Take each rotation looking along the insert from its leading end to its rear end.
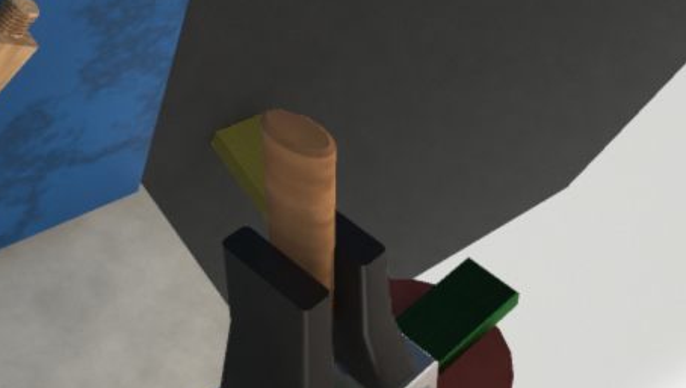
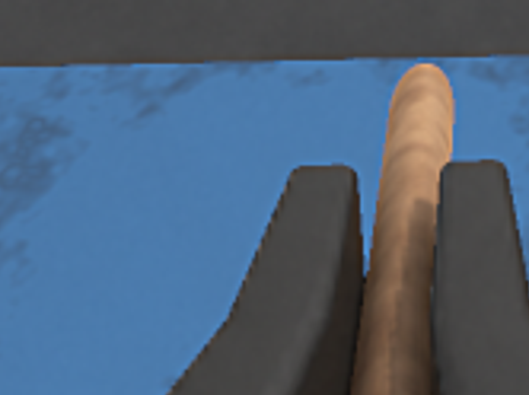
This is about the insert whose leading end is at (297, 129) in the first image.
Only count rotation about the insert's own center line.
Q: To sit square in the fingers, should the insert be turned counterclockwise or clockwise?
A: clockwise
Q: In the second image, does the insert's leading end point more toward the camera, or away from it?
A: away
